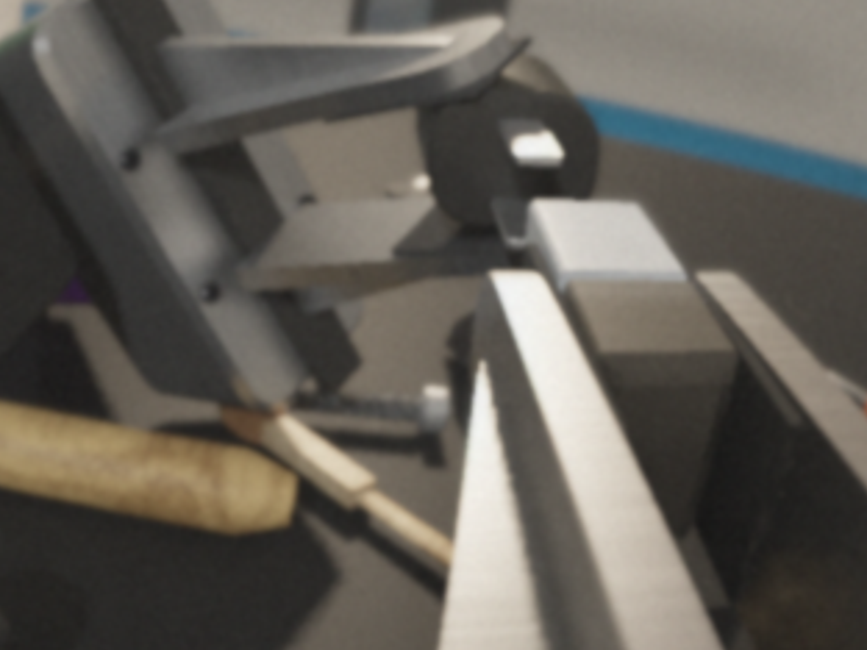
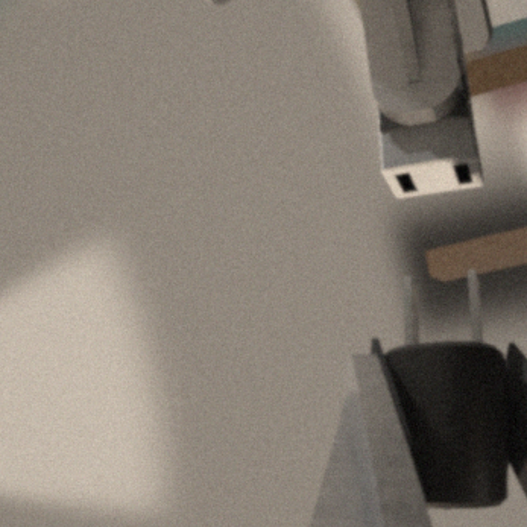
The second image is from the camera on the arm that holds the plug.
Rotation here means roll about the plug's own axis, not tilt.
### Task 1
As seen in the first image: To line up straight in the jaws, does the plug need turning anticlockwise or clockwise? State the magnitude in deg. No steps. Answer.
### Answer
anticlockwise, 27°
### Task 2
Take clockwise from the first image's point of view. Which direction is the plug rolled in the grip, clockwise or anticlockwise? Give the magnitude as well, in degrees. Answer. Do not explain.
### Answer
clockwise, 27°
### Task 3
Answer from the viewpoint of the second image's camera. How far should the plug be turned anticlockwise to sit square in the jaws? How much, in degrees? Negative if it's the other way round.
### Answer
-27
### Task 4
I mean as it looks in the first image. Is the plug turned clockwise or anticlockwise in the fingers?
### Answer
clockwise
